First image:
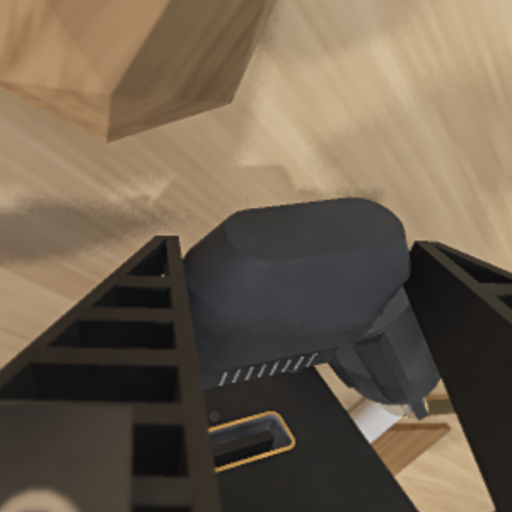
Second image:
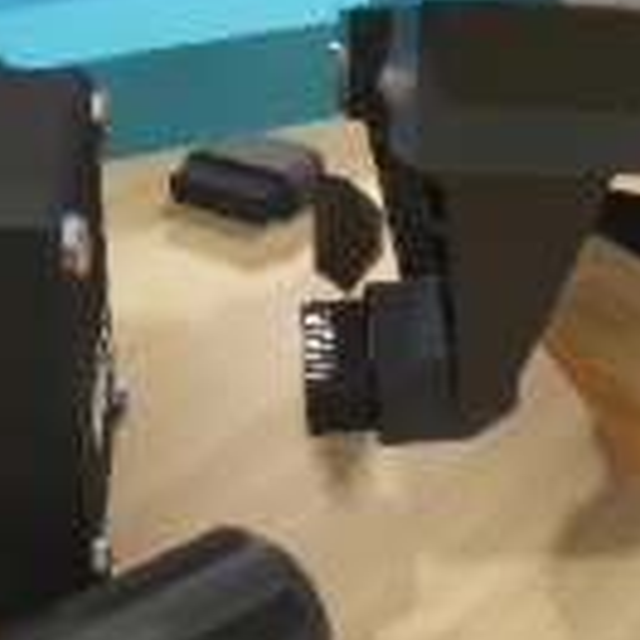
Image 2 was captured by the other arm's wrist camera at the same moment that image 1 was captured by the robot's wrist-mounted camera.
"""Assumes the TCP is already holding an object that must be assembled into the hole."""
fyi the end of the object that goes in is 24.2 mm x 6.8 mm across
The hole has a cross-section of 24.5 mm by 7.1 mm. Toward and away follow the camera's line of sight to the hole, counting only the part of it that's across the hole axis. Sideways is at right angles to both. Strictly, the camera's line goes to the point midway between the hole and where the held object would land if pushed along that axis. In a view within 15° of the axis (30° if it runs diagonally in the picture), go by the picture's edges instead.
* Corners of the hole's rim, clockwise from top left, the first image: (162, 445), (275, 412), (294, 444), (175, 480)
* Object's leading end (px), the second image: (304, 366)
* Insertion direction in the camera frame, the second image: [-1.00, 0.01, 0.04]
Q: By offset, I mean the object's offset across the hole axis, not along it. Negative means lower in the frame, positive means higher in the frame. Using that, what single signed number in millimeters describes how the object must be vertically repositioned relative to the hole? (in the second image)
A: -0.9 mm
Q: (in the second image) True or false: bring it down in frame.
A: True
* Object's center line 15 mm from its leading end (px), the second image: (413, 357)
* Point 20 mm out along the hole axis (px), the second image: (248, 373)
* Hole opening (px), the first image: (228, 444)
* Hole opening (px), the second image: (102, 374)
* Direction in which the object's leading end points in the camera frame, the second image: [-0.99, 0.08, 0.13]
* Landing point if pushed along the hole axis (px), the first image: (228, 449)
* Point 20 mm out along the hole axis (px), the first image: (245, 382)
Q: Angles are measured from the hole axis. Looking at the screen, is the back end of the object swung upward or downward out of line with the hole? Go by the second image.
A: upward
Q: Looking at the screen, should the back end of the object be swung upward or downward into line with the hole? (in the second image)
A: downward
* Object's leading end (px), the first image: (254, 358)
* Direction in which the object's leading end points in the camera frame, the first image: [-0.09, 0.71, 0.70]
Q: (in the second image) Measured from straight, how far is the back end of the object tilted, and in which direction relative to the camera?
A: 5°, toward the camera
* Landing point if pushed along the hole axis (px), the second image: (102, 368)
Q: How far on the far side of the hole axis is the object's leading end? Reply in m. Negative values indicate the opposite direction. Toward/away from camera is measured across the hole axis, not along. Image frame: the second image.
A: -0.0002
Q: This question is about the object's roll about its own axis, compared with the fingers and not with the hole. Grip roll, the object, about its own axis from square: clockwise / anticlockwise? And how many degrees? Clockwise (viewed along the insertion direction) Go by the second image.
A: Anticlockwise, 17 degrees
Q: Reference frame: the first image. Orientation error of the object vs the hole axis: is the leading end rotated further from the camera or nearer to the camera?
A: Further
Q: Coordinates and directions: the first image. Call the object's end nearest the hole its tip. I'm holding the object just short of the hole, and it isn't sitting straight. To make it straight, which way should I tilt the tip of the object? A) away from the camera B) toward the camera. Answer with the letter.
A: B
